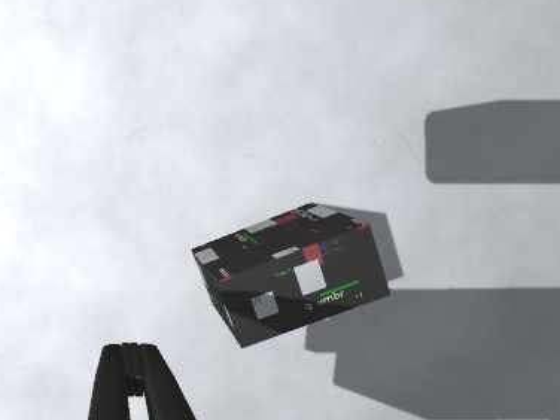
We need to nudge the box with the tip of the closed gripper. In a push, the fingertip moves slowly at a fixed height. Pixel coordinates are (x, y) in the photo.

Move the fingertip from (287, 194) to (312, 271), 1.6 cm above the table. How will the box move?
It slides, and turns clockwise by about 45° (seen from above).
